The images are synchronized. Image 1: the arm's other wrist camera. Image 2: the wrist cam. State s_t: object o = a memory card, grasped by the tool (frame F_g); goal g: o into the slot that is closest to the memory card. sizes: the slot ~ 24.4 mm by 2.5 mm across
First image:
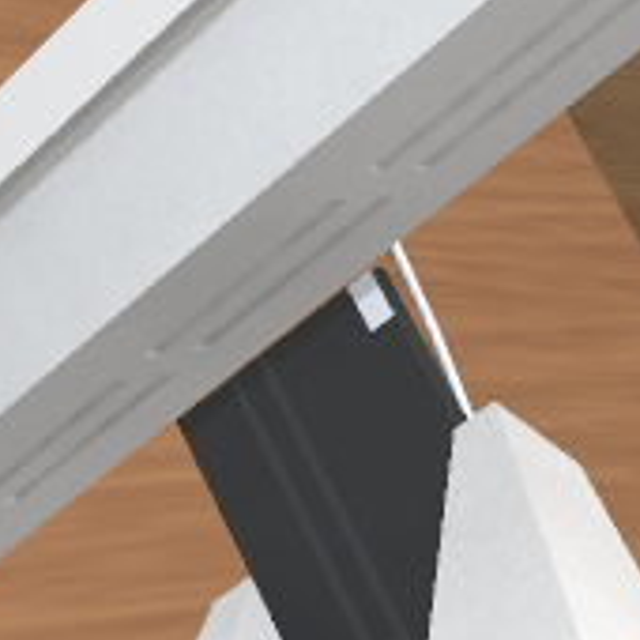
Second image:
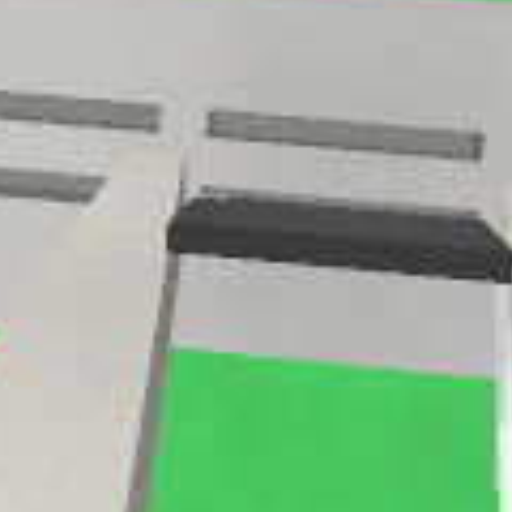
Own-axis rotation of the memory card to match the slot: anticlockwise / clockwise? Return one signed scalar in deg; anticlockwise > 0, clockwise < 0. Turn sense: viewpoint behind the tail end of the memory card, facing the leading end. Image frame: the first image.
0
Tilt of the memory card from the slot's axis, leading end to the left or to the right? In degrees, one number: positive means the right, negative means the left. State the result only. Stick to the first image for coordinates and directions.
0
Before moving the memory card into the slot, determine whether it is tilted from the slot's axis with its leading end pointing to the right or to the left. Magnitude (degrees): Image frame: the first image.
0°
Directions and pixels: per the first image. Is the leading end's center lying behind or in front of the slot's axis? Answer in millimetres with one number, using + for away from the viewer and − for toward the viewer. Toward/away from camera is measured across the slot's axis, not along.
-0.1
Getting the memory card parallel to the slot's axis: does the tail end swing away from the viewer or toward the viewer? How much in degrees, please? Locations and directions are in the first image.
0°
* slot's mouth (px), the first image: [243, 280]
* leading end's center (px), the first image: [276, 345]
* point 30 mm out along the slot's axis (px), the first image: [418, 618]
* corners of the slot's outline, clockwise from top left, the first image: [142, 356], [333, 199], [350, 198], [161, 354]
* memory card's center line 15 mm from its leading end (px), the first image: [363, 513]
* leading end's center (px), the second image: [339, 219]
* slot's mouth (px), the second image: [339, 212]
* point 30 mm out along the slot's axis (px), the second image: [338, 242]
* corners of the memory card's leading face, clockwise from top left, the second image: [198, 193], [483, 219], [481, 246], [196, 219]
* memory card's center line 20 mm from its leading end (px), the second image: [339, 238]
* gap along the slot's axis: 6.2 mm
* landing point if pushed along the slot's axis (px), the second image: [339, 214]
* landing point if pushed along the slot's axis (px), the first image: [242, 280]
